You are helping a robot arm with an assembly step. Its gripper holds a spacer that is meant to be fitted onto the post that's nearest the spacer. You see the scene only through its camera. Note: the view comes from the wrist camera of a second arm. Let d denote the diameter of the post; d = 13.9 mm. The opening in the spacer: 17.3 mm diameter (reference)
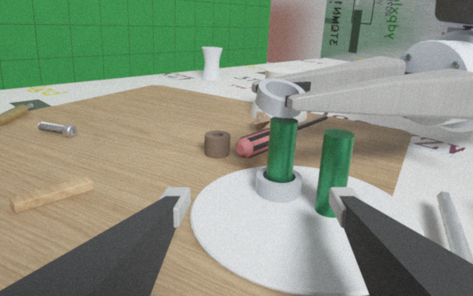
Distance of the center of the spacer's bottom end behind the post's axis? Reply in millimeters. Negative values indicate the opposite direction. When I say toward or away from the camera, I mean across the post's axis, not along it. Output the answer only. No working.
5.3
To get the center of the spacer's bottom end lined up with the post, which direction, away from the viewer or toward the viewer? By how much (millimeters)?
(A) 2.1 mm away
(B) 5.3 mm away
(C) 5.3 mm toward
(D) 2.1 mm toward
C
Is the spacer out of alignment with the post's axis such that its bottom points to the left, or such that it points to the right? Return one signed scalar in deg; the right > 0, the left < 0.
-10
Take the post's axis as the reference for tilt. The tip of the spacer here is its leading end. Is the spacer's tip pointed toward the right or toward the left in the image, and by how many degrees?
Toward the left, 10°
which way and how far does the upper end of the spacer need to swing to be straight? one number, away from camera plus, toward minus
+14°
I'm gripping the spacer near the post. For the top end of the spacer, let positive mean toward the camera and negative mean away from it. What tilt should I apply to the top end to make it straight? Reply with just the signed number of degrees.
-14
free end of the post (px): [284, 120]
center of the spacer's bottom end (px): [278, 105]
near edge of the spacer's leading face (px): [275, 117]
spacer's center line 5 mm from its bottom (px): [280, 97]
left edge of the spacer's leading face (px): [255, 100]
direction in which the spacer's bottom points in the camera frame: [-0.21, 0.83, 0.52]
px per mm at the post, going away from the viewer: 0.6
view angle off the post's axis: 74°
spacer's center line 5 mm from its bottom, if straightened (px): [278, 95]
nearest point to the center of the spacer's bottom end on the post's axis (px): [285, 108]
